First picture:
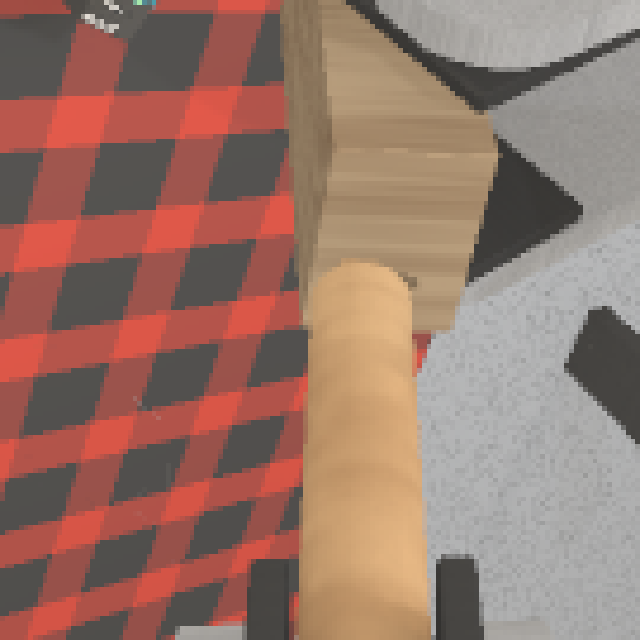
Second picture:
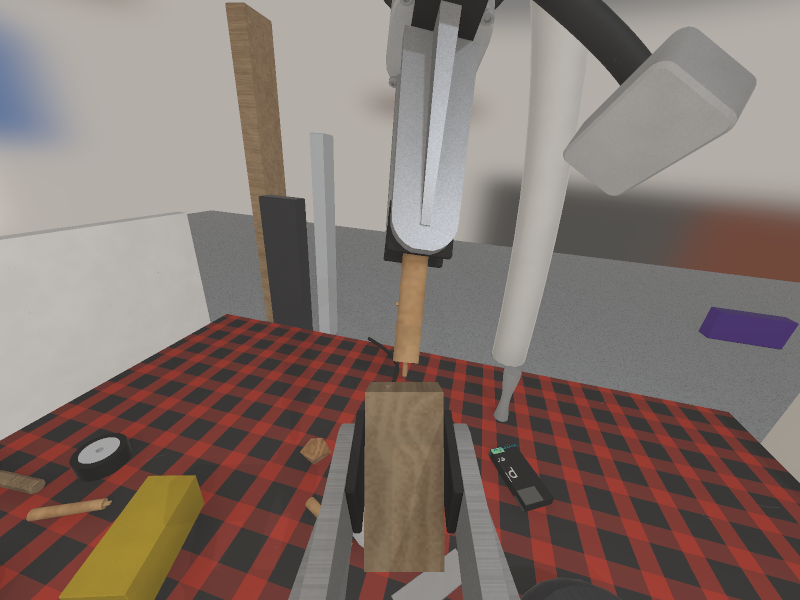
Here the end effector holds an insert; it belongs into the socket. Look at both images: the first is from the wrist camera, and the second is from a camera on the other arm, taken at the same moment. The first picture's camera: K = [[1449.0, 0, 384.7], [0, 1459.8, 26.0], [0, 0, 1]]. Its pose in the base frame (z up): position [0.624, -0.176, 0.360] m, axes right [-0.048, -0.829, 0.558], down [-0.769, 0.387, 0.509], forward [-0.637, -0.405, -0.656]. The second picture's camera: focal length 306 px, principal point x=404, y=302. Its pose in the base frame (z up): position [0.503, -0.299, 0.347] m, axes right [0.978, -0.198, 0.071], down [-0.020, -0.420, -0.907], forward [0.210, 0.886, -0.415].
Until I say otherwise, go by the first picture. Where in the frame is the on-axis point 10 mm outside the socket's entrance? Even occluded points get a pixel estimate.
x=406, y=368
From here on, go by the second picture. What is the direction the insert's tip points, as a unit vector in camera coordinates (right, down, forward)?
[-0.10, 0.98, -0.15]
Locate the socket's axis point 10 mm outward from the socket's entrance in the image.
x=388, y=355
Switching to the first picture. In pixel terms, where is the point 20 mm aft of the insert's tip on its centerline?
x=362, y=434
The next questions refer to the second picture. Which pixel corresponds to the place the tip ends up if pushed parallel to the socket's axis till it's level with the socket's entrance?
x=404, y=384
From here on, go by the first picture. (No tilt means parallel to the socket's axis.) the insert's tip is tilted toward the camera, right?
no
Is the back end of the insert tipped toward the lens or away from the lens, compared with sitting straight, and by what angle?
Toward the lens, 6.6°
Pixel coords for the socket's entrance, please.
x=394, y=284
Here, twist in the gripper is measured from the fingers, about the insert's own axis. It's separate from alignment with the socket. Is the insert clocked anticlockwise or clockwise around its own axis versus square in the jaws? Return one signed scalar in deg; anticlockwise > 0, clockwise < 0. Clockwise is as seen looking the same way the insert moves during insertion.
-10.1
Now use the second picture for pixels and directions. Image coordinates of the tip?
x=404, y=375
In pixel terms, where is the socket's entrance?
x=388, y=387
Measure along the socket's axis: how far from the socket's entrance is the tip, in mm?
2.7 mm
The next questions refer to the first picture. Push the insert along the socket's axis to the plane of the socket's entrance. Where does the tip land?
x=358, y=244
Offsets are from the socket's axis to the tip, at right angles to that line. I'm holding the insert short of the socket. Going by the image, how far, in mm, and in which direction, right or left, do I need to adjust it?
2.9 mm, right
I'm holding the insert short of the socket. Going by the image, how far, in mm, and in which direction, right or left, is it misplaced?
2.9 mm, left
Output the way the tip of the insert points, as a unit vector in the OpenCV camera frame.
[-0.02, -0.52, 0.85]
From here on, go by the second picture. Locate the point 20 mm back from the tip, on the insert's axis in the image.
x=409, y=316
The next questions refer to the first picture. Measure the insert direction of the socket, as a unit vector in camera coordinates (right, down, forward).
[-0.10, -0.61, 0.79]
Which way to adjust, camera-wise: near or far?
Far.
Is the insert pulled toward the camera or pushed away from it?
pulled
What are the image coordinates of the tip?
x=360, y=266
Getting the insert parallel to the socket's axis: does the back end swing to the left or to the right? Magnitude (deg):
Right, 3.9°
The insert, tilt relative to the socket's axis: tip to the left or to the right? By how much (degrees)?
Right, 3.9°
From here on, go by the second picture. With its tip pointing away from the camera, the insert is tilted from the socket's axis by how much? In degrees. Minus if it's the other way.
-5.2
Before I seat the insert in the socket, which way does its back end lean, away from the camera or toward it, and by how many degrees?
Away from the camera, by 5.2 degrees.
